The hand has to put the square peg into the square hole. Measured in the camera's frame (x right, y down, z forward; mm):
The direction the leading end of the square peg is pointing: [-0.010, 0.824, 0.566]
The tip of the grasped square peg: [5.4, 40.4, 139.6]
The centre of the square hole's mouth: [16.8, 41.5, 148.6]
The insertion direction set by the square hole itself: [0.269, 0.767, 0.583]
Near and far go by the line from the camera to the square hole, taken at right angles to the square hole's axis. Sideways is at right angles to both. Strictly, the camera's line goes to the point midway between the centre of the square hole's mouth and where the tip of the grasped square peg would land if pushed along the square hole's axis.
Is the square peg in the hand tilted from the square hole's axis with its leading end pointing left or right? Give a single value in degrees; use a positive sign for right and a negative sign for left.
-16
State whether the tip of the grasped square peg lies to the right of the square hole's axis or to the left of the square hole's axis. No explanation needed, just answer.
left
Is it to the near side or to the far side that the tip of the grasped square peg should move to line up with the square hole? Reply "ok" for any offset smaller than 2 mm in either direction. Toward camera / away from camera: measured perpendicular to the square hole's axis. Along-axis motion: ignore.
far side
